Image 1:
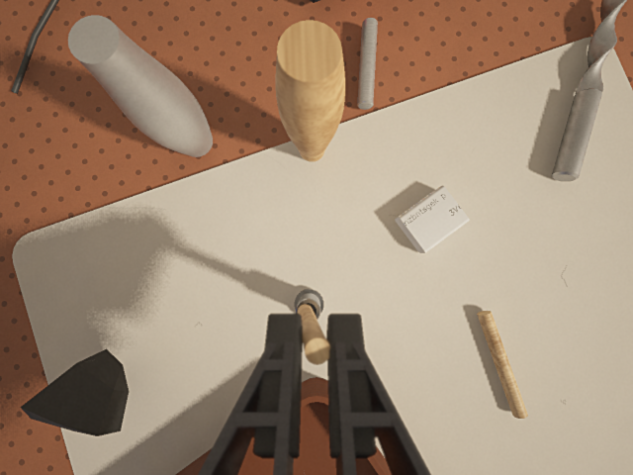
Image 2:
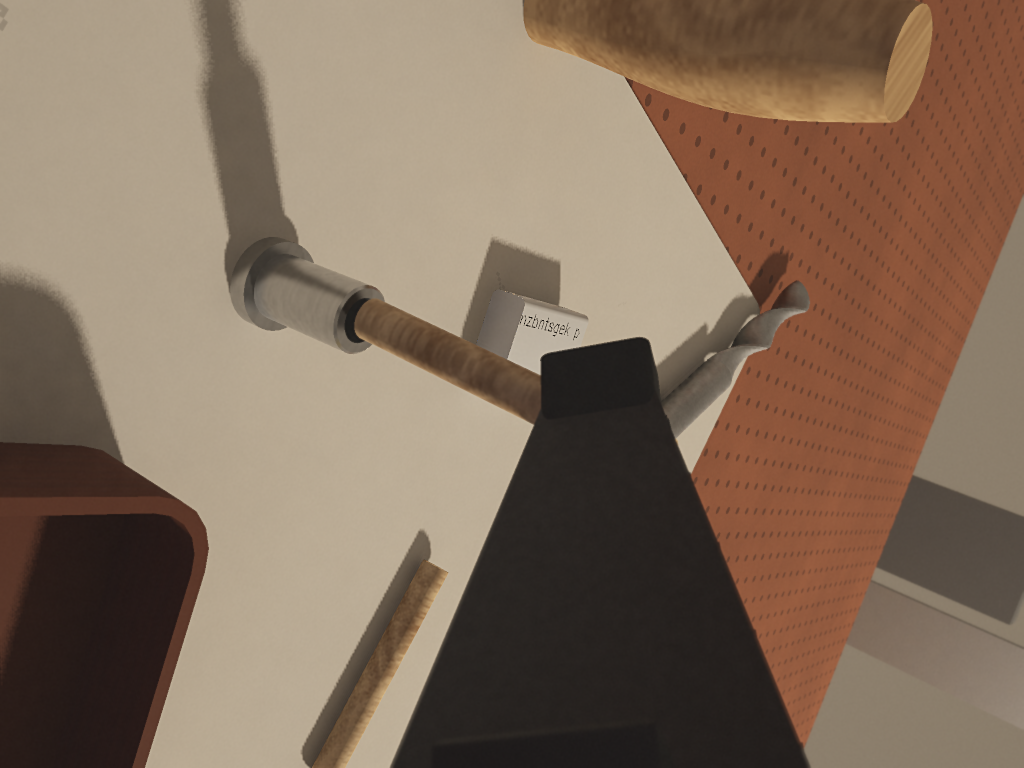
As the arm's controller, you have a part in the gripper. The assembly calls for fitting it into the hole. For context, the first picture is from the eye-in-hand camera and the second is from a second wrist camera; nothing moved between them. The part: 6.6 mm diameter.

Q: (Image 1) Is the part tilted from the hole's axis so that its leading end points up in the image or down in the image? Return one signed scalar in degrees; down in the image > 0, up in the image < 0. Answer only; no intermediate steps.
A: 0

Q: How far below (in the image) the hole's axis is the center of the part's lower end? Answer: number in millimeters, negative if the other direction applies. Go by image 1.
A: -0.1

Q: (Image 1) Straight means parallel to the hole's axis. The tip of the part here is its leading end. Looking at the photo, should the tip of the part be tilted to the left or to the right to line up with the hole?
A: To the right.

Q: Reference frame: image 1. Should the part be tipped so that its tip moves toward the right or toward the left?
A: Its tip should move toward the right.
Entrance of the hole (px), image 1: (308, 311)
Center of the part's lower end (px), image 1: (305, 312)
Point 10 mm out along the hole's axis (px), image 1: (307, 315)
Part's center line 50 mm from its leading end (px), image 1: (316, 348)
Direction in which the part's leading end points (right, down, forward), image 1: [-0.09, 0.06, 0.99]
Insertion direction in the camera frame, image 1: [0.00, 0.07, 1.00]
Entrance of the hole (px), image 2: (362, 320)
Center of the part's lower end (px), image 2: (369, 318)
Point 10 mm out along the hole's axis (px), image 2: (408, 339)
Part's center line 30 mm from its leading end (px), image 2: (525, 394)
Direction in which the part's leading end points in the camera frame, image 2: [-0.80, -0.39, 0.47]
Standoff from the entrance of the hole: 2.3 mm
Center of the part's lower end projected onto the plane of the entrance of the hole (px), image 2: (359, 314)
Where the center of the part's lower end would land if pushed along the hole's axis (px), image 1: (305, 311)
